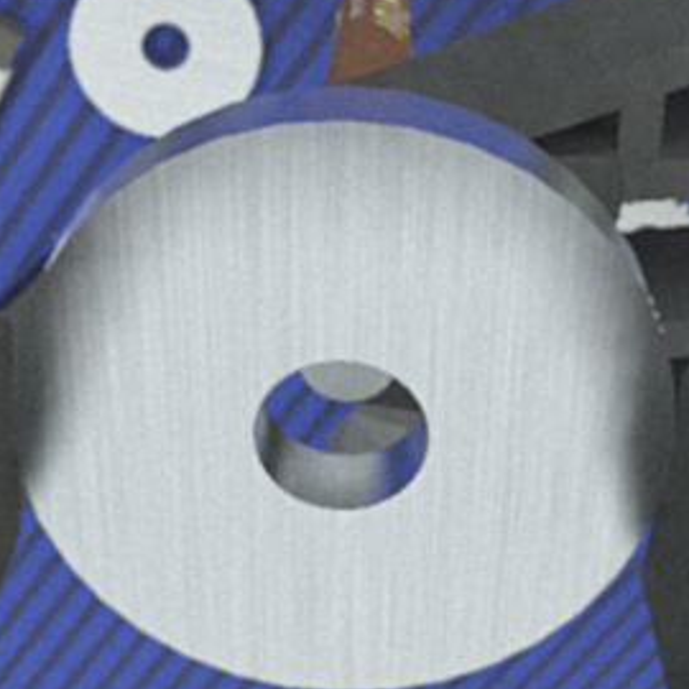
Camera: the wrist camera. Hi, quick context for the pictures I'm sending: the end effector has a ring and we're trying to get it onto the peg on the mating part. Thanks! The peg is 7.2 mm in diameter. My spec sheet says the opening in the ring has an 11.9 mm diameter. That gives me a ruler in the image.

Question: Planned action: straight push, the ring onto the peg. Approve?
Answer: Yes. It's lined up and straight, so slide it straight on.
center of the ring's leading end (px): (345, 385)
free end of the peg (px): (347, 357)
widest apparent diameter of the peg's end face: 100 px
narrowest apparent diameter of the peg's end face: 87 px
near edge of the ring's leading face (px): (367, 86)
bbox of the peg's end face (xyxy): [298, 313, 397, 400]
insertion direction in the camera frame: [0.03, -0.48, 0.88]
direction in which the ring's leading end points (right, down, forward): [0.03, -0.48, 0.88]
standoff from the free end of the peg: 1 mm
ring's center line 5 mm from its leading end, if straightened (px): (342, 422)
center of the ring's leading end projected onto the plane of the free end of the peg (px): (345, 375)
